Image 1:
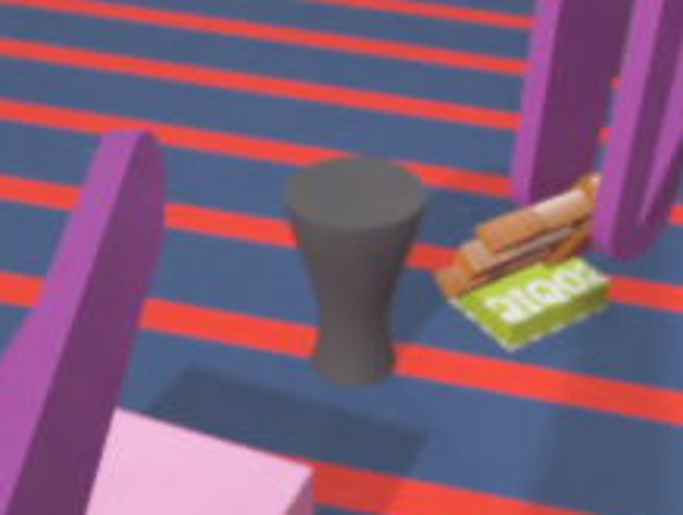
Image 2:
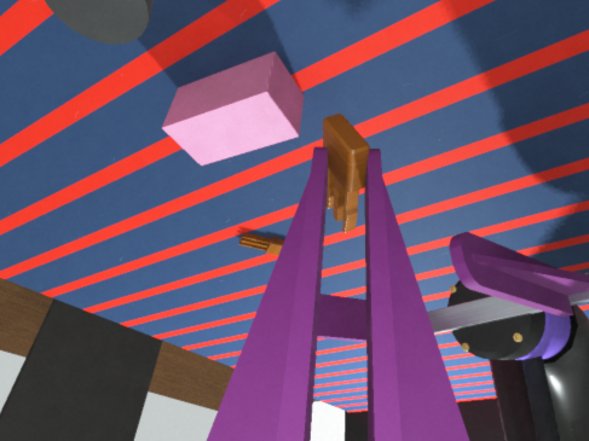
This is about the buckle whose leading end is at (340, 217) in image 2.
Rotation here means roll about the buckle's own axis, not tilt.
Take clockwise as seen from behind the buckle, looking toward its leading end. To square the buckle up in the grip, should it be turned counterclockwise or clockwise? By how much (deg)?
Clockwise, 30 degrees
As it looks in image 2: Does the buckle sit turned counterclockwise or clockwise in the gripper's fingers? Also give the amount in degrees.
Counterclockwise, 30 degrees
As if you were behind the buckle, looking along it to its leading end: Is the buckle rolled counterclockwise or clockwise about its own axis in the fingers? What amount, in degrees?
Counterclockwise, 30 degrees
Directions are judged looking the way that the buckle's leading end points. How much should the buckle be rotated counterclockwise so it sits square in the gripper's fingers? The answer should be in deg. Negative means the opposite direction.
-30
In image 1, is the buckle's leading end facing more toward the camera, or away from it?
Toward
